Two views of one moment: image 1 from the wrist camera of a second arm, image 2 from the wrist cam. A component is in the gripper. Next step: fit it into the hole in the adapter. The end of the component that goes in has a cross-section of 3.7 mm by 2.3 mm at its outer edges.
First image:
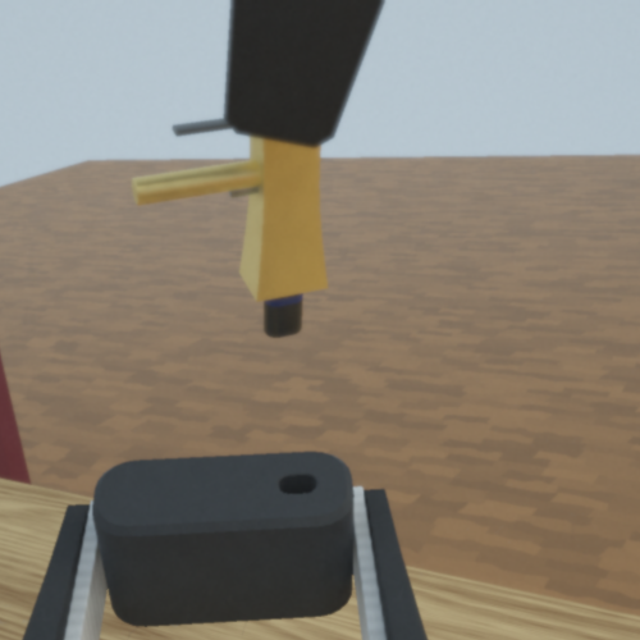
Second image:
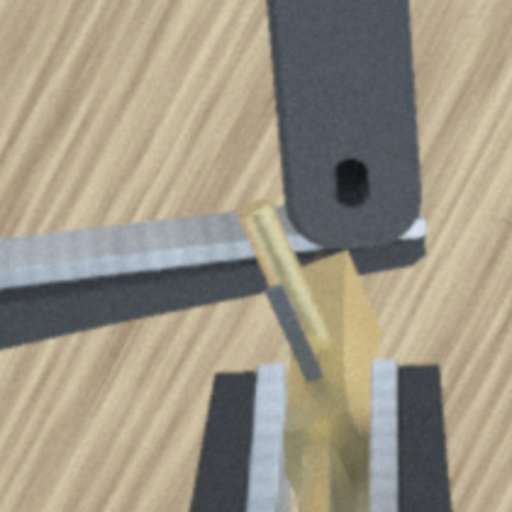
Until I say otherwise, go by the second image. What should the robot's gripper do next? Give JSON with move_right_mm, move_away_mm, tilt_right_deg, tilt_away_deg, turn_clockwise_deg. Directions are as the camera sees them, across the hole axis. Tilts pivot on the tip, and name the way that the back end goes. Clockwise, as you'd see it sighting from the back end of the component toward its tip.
{"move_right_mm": 1.2, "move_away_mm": 0.8, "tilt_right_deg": -1, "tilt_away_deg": -2, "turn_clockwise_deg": 18}
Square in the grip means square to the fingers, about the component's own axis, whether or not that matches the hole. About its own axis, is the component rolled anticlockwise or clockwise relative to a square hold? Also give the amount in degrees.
19° anticlockwise
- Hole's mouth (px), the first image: (297, 483)
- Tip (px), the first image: (282, 329)
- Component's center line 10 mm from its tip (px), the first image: (283, 238)
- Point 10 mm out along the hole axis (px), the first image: (295, 414)
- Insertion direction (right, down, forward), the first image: [0.01, 0.76, 0.65]
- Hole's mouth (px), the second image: (351, 183)
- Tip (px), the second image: (331, 271)
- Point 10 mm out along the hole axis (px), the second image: (349, 225)
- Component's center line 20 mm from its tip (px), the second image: (331, 400)
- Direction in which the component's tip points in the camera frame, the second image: [-0.11, -0.36, 0.93]
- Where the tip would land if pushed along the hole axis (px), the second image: (337, 173)
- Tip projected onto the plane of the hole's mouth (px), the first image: (289, 491)
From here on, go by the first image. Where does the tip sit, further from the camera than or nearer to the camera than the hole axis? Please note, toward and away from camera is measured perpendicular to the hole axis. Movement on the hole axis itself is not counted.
Nearer
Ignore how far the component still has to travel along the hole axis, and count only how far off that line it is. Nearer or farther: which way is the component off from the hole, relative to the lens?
Nearer
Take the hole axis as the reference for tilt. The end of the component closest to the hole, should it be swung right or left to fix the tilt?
It should be swung right.
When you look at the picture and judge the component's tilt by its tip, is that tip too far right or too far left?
The tip is too far left.
